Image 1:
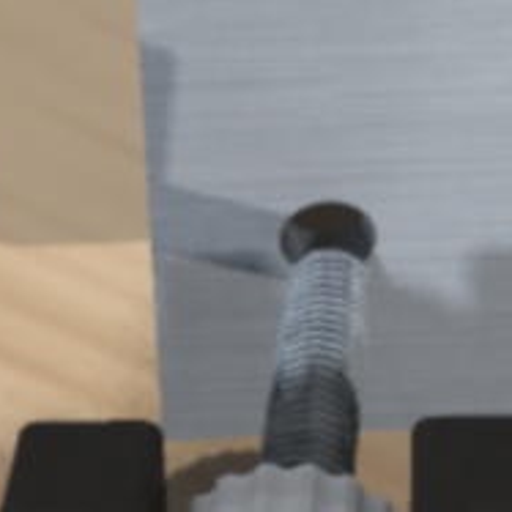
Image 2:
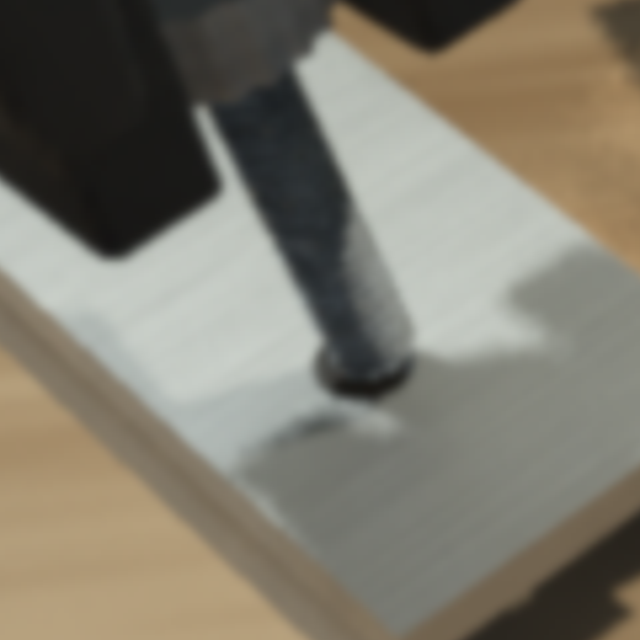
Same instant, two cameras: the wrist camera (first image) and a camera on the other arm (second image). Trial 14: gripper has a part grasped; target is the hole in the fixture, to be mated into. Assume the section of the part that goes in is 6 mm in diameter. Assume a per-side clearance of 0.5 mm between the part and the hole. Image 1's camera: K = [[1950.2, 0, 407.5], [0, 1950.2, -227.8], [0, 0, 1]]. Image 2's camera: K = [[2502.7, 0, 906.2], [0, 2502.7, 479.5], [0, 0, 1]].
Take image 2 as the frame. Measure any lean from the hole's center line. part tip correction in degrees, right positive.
-10

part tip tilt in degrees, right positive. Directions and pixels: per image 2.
10

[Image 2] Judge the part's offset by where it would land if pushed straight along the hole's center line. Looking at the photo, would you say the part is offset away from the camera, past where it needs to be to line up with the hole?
No

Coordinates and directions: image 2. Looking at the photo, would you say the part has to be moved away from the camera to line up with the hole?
Yes

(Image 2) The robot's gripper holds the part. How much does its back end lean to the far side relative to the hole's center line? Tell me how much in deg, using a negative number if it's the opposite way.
+4

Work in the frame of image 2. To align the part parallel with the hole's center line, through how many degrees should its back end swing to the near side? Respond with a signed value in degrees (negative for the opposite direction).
+4

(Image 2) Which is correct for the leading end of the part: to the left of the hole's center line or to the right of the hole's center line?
Right

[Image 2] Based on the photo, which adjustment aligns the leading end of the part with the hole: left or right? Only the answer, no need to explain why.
Left
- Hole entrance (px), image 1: x=327, y=238
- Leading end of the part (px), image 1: x=330, y=284
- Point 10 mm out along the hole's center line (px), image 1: x=334, y=344
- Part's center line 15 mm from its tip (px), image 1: x=312, y=425
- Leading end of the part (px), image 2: x=373, y=346
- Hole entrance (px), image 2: x=364, y=362
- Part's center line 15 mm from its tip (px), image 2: x=293, y=179
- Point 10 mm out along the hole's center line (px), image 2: x=342, y=258
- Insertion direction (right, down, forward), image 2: [-0.03, 0.63, 0.78]
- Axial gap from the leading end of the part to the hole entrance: 2.8 mm
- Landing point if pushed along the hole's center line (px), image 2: x=379, y=374
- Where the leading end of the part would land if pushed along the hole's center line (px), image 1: x=328, y=255
